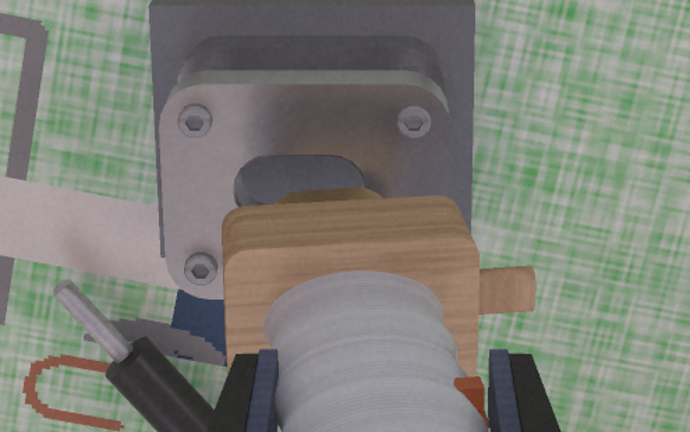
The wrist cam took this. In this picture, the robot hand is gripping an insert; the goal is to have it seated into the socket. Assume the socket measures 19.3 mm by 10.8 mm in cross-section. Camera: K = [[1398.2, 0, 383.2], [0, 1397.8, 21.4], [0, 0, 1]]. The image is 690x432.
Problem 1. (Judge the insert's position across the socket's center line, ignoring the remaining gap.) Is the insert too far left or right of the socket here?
right

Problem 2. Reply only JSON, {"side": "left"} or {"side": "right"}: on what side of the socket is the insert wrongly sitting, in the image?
{"side": "right"}

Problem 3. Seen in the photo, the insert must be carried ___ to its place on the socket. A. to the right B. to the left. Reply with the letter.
B

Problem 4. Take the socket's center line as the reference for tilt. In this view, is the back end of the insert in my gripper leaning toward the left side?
No

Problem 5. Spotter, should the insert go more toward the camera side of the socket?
Yes

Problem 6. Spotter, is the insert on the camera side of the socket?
No
